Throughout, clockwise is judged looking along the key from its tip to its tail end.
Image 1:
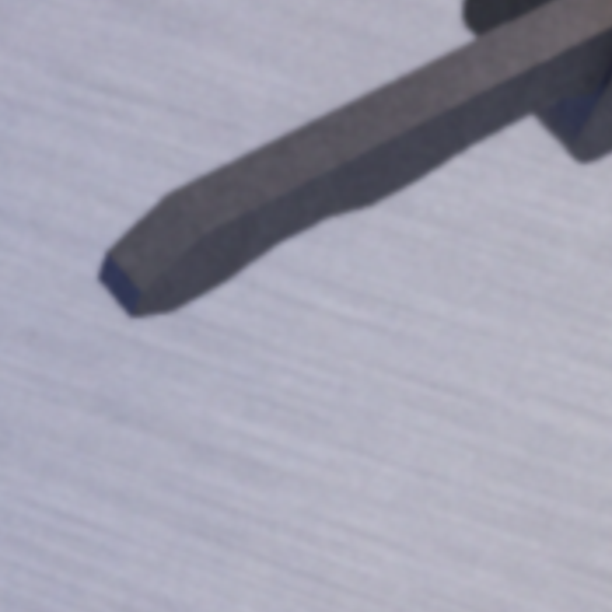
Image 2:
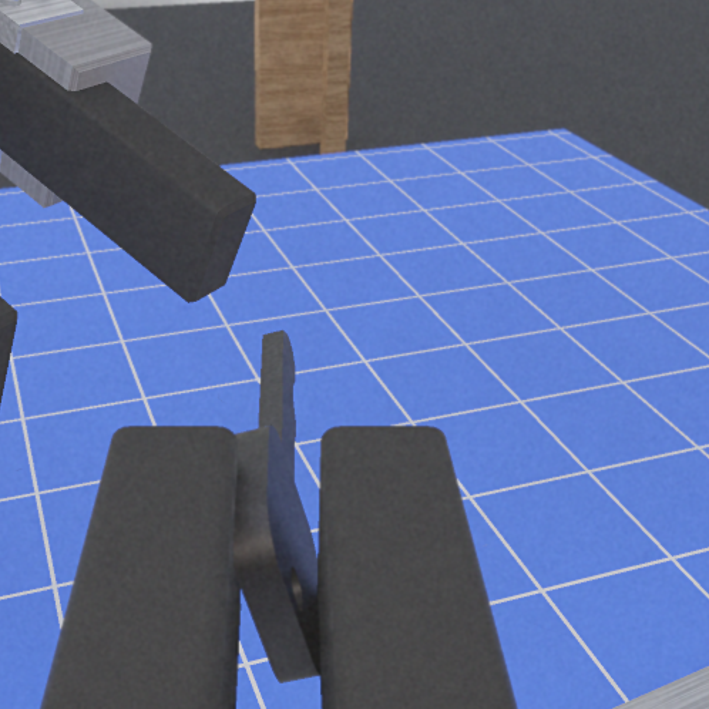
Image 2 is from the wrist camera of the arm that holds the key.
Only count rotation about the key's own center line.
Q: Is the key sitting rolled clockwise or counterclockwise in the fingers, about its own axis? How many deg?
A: 16 deg clockwise
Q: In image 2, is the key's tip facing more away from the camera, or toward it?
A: Away
